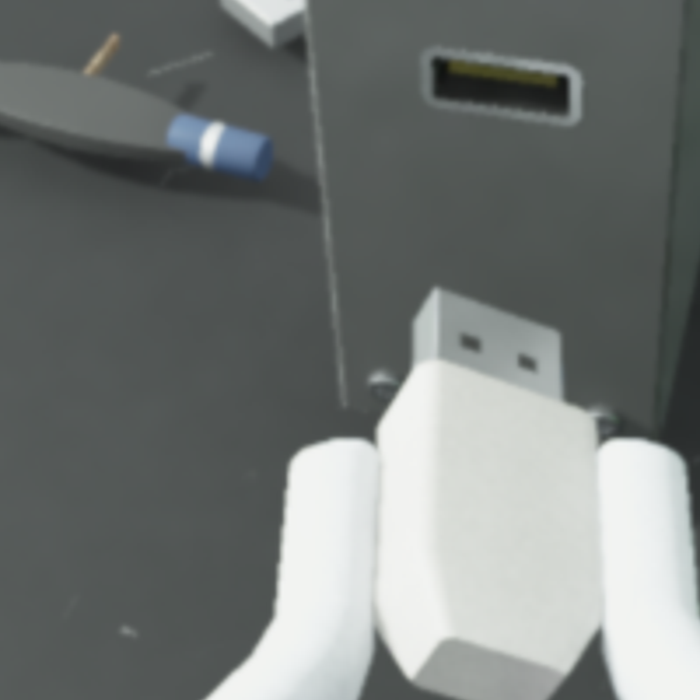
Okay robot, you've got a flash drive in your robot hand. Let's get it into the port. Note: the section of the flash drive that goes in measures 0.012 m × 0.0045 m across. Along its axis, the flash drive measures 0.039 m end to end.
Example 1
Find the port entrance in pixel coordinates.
(501, 86)
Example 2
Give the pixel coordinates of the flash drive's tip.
(487, 326)
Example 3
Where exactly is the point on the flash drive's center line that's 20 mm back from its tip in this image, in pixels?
(487, 492)
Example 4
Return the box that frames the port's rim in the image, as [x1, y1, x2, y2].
[430, 55, 571, 118]
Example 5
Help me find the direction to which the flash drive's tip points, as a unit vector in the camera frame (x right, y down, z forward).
[0.00, -0.68, 0.73]
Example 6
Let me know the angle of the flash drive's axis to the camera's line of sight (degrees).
42
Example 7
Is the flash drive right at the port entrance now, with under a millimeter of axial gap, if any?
No
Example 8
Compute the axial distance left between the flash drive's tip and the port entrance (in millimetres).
17
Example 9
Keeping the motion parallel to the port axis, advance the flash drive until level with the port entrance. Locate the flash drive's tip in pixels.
(528, 193)
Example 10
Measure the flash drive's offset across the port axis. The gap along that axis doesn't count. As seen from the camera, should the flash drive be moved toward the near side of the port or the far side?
near
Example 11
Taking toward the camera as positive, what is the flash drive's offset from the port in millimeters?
-12 mm
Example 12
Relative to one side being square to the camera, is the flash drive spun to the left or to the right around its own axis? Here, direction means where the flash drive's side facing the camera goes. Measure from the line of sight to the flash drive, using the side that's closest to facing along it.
Right
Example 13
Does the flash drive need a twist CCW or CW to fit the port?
It needs a 26° twist CCW.
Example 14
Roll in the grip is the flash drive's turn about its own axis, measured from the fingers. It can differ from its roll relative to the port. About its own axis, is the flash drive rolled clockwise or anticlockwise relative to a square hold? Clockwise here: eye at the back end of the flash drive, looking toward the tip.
Clockwise
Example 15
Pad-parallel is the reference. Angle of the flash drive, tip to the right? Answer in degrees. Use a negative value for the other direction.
0
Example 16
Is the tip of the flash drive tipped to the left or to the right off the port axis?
Left
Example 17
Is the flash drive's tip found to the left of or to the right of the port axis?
Right
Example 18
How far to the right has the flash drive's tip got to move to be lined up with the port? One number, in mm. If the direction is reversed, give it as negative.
-5
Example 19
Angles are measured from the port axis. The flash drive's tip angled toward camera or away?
away
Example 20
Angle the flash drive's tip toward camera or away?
toward
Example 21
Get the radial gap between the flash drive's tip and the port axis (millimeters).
13
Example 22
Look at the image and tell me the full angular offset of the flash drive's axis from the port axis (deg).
14
